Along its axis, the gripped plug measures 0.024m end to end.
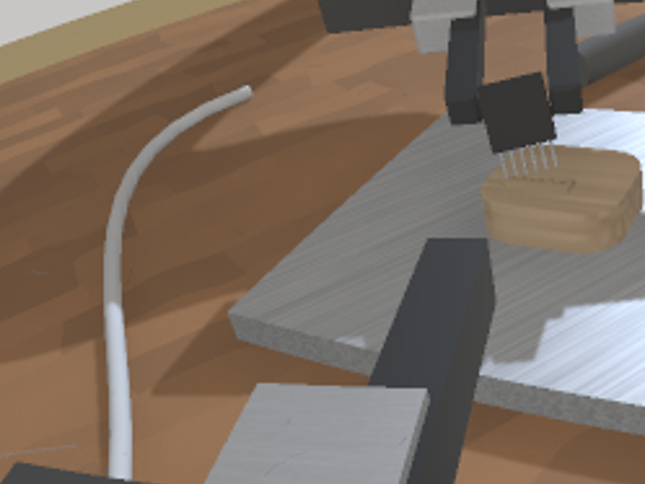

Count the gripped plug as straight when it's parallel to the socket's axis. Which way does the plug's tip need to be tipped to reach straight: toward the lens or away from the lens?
Away from the lens, by 20°.
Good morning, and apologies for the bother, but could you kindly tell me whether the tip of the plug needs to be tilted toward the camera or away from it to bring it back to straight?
Away
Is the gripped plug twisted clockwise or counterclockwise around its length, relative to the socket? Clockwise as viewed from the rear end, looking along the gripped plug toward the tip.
counterclockwise
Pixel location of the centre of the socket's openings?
[539, 179]
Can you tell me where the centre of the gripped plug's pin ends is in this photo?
[531, 172]
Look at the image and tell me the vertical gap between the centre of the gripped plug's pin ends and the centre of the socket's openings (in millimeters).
3.1 mm
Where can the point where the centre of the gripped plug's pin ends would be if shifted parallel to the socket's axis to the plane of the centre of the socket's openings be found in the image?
[533, 183]
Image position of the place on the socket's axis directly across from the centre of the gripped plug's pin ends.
[537, 168]
